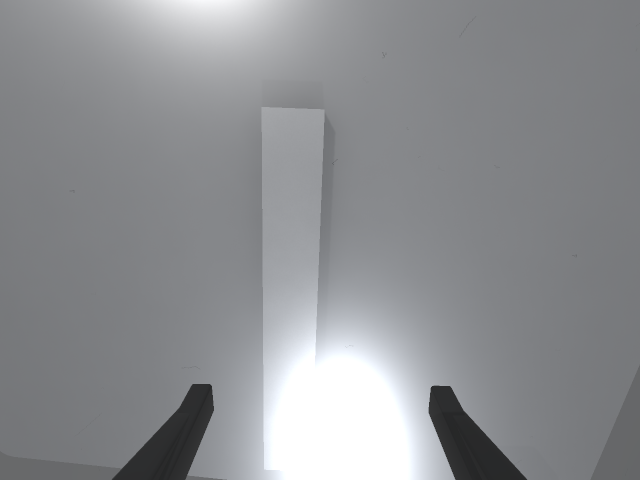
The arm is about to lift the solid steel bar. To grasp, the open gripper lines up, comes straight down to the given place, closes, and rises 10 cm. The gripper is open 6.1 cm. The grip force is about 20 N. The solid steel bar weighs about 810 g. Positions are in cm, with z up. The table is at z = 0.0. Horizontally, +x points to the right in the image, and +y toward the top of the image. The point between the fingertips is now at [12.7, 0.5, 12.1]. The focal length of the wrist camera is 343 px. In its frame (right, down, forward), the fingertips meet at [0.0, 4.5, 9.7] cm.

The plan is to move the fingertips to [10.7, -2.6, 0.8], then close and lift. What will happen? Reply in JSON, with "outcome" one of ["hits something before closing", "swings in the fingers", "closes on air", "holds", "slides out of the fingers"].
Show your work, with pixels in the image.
Open fingertips: [241, 311] and [338, 312]
Their height above the table: 0.8 cm
Way in: clear.
The fingers overlap it by 0.6 cm from their tips.
Width at the pads: 3.2 cm
Once gripped, the pads press on it head-on.
Weight: about 810 g
Center of mass: [290, 311], 0.1 cm horizontally from the middle of where it's gripped
The pads can hold that.
Answer: {"outcome": "holds"}
